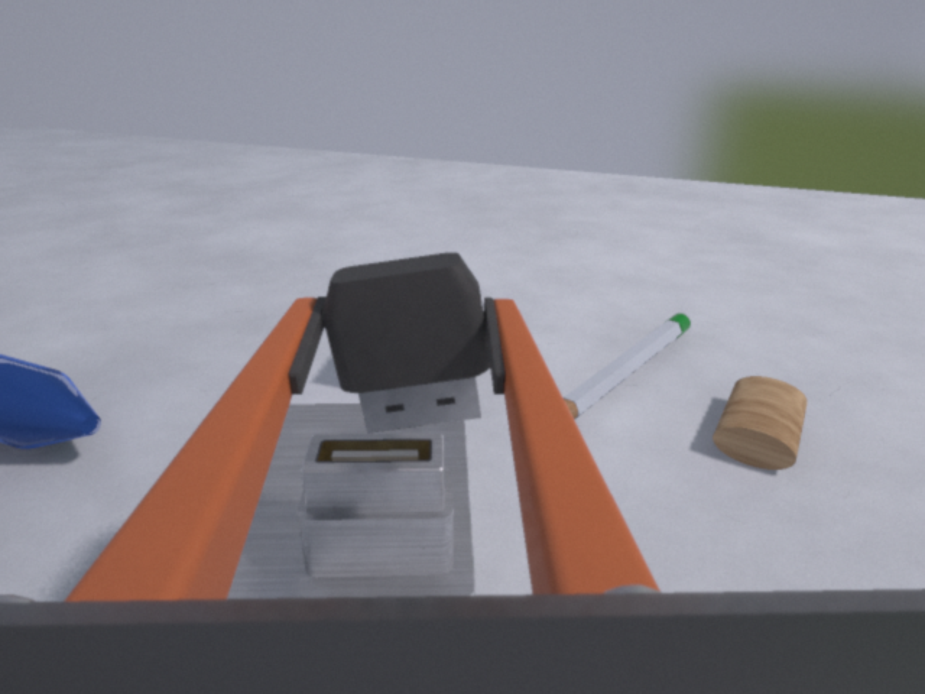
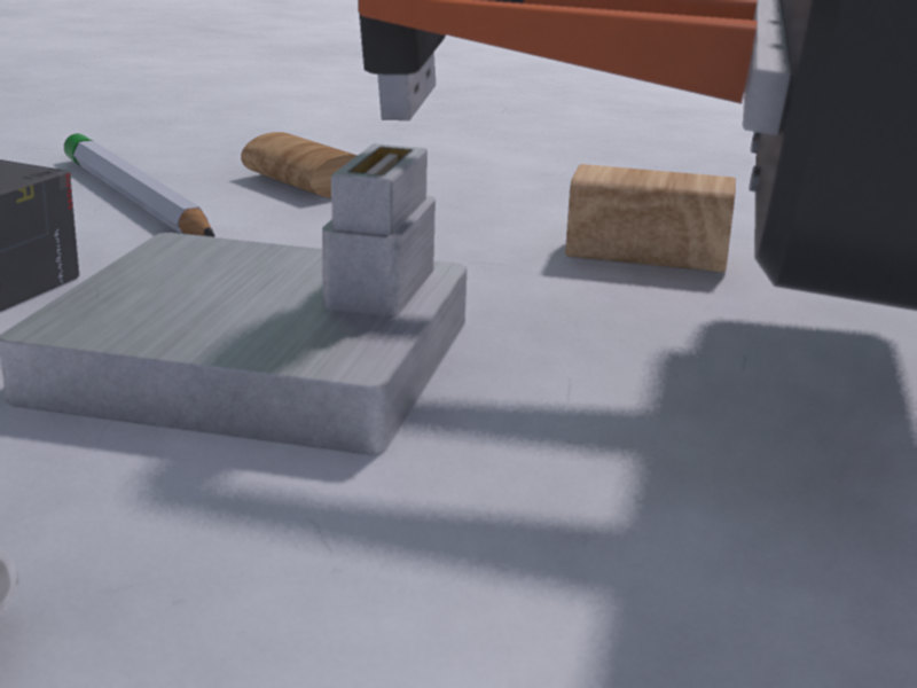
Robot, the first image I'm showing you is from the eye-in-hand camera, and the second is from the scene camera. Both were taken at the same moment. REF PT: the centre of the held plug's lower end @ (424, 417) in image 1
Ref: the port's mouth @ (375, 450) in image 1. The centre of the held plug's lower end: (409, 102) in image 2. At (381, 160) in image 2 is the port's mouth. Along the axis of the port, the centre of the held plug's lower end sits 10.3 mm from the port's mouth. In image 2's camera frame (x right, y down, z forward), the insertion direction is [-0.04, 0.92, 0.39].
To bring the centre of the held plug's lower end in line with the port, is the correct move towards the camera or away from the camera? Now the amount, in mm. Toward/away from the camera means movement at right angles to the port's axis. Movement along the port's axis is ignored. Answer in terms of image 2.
towards, 9.7 mm
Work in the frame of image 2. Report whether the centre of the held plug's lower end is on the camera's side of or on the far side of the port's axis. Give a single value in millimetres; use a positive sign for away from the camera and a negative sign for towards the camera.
+9.7
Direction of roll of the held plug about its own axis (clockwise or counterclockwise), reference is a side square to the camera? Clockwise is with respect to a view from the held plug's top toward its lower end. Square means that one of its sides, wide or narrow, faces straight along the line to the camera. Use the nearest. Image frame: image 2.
clockwise
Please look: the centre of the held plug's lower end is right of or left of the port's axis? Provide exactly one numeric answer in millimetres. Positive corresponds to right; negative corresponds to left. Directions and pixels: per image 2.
+5.8
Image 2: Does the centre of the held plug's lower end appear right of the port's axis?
yes
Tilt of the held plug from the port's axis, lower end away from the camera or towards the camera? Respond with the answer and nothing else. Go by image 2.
away
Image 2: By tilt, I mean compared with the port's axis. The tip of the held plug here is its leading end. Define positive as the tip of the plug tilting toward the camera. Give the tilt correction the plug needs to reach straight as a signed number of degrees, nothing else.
7
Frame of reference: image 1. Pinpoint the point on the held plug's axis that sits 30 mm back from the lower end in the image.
(397, 276)
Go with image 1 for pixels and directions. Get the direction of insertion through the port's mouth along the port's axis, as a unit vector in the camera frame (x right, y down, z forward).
[-0.01, 0.89, 0.46]
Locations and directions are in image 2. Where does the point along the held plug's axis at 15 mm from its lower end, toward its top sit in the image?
(404, 33)
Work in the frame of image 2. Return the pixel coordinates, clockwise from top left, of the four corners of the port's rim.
(348, 172), (381, 146), (412, 149), (382, 175)
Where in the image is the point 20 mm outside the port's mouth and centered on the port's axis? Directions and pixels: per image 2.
(382, 64)
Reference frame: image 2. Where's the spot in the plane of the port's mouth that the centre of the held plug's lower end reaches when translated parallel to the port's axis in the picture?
(408, 150)
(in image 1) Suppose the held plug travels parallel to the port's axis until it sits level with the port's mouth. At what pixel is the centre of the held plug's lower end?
(425, 458)
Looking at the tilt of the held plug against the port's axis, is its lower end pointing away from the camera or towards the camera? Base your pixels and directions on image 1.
towards
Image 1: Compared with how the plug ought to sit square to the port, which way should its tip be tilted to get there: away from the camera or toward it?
Away from the camera
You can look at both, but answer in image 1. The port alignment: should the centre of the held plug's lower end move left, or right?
left
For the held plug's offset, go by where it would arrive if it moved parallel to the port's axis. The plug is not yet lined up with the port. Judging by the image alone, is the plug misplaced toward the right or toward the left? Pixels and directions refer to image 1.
Toward the right
